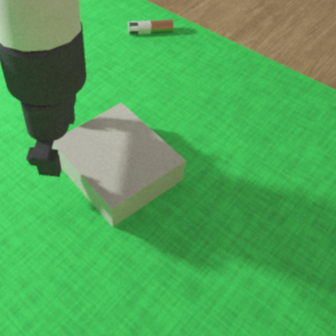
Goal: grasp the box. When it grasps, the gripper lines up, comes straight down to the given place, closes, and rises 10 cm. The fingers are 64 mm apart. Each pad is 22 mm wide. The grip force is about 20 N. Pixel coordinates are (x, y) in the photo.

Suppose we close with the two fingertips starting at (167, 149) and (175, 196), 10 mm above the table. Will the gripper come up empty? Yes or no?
Yes
